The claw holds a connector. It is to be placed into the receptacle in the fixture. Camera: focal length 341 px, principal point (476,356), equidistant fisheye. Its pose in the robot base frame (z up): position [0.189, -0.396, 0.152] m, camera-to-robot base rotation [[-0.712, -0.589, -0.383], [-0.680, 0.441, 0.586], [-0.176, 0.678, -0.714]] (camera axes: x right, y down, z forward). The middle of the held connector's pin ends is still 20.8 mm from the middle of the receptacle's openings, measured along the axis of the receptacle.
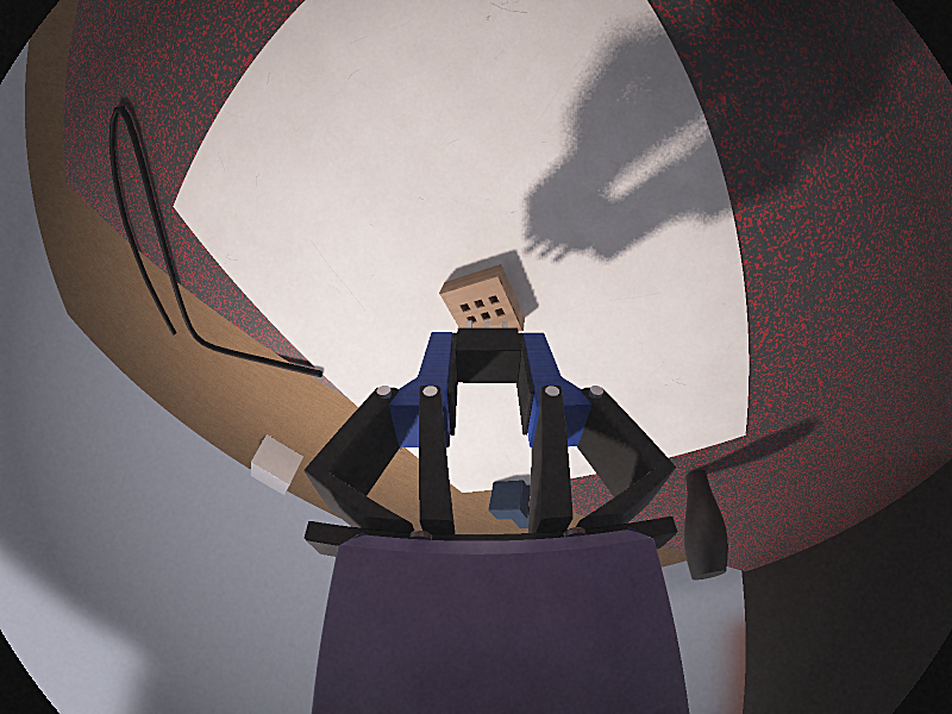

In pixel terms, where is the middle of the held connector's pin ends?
(486,330)
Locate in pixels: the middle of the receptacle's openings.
(482,310)
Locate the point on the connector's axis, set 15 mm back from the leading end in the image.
(487,350)
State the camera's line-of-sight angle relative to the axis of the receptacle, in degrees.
37
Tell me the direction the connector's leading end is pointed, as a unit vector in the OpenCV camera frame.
[0.00, -0.62, 0.79]
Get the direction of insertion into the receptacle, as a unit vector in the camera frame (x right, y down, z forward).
[0.18, -0.68, 0.71]
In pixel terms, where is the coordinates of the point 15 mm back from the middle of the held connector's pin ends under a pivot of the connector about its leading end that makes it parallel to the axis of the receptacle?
(481,352)
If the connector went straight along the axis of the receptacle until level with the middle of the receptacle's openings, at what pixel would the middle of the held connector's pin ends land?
(492,304)
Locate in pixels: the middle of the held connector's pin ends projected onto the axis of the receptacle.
(475,335)
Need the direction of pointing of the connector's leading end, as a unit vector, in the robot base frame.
[0.06, 0.19, -0.98]
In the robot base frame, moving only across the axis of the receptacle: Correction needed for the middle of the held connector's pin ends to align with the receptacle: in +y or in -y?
+y
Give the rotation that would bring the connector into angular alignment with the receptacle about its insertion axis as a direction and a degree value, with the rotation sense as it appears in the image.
anticlockwise 24 deg
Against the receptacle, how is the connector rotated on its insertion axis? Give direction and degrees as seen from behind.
Clockwise 24°
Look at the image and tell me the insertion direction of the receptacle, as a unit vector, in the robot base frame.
[0.00, 0.00, -1.00]
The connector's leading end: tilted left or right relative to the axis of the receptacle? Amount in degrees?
9° left
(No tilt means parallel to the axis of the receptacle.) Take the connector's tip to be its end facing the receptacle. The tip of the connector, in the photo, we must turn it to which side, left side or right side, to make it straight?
right
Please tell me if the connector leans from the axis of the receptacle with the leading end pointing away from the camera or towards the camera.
Away
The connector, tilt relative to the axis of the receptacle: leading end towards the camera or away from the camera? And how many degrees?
7° away
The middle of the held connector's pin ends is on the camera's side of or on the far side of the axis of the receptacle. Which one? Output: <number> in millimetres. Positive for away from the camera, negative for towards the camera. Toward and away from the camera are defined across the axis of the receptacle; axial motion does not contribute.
-4.7
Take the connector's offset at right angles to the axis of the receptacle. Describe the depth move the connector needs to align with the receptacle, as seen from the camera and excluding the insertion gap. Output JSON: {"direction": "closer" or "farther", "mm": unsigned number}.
{"direction": "farther", "mm": 4.7}
